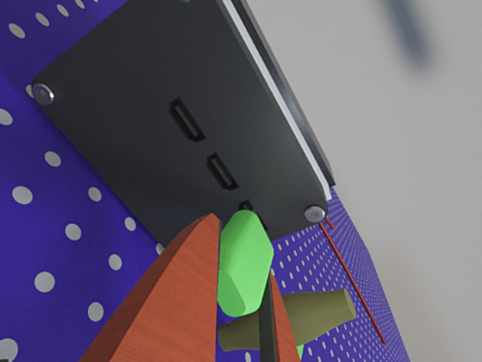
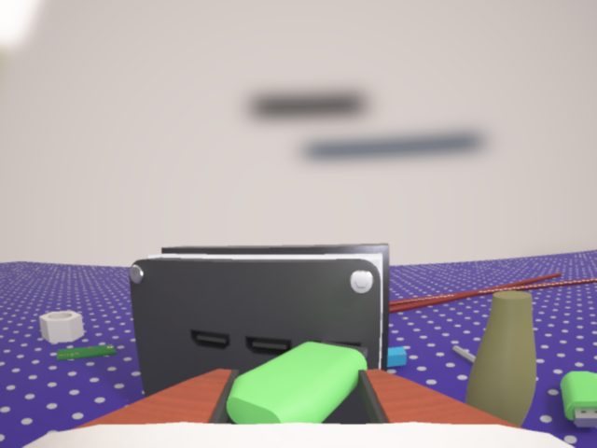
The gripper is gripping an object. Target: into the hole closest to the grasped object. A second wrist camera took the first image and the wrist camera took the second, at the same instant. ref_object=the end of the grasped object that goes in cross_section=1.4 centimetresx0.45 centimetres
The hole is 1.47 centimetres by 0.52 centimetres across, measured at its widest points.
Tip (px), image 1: (257, 226)
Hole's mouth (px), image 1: (251, 217)
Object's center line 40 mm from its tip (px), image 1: (229, 288)
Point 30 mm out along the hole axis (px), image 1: (243, 280)
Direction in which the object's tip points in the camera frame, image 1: [0.22, -0.25, 0.94]
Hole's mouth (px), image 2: (335, 350)
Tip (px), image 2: (344, 351)
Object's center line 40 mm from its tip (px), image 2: (259, 412)
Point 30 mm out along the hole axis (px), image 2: (314, 400)
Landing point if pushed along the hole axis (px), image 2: (345, 349)
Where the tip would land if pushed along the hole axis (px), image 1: (257, 222)
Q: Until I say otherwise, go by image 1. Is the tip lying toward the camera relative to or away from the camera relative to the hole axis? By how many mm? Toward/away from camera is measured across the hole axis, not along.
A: Away, 2.1 mm
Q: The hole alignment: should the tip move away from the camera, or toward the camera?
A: Toward
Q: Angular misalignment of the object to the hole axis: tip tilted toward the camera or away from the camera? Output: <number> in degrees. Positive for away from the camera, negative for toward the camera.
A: 15
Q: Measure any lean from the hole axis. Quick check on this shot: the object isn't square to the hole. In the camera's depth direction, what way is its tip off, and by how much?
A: Away from the camera, 15°
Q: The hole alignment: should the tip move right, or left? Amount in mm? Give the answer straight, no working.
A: Left, 2.3 mm
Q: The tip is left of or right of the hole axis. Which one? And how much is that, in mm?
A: Right, 2.3 mm
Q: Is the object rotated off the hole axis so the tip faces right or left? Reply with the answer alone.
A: Right
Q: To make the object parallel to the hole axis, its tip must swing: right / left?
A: Left
